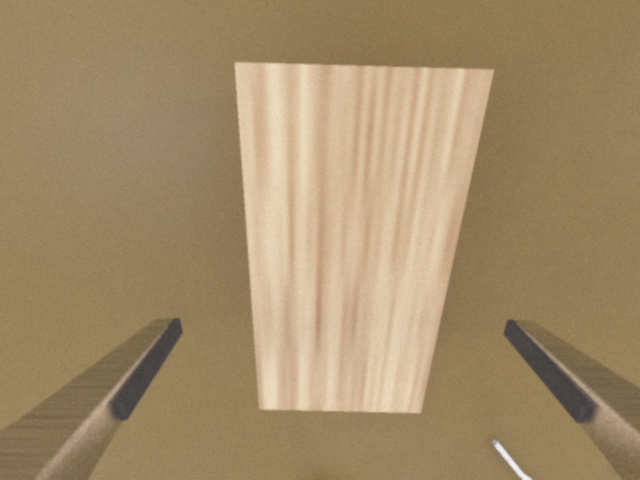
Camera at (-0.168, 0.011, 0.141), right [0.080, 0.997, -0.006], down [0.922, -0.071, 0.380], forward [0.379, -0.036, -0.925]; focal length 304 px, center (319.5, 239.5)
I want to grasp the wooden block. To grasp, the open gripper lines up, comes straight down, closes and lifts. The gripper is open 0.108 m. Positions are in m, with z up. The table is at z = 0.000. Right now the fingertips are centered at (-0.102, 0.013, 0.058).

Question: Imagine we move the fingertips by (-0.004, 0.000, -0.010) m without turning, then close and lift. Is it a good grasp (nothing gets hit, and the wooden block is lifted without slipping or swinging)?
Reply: Yes.
